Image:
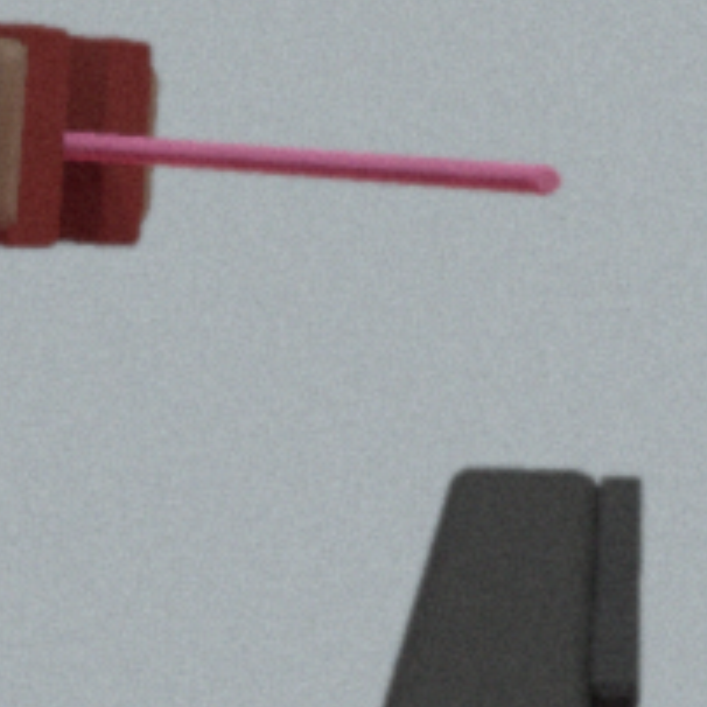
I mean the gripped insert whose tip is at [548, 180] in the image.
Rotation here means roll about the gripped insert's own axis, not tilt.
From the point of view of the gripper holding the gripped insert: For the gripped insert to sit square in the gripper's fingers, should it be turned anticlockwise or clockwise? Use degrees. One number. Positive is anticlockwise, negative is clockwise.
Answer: 0
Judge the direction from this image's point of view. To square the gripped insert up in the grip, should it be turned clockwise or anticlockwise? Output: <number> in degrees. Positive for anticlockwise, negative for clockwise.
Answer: 0
